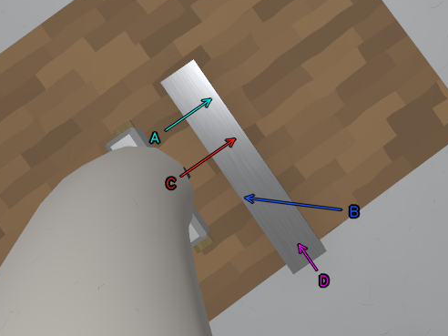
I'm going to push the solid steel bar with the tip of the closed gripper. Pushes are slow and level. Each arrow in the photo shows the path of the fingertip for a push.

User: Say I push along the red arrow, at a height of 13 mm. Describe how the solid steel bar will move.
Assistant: It slides, and turns clockwise by about 15° (seen from above).
